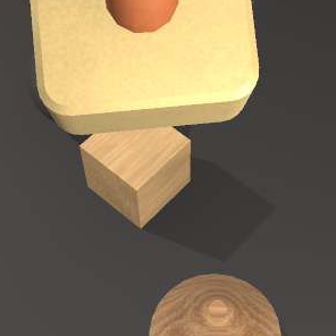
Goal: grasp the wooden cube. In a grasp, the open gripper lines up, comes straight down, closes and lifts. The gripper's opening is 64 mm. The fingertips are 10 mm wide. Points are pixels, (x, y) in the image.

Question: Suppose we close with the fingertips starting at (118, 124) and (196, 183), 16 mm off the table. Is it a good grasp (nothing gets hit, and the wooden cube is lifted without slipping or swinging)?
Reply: Yes.
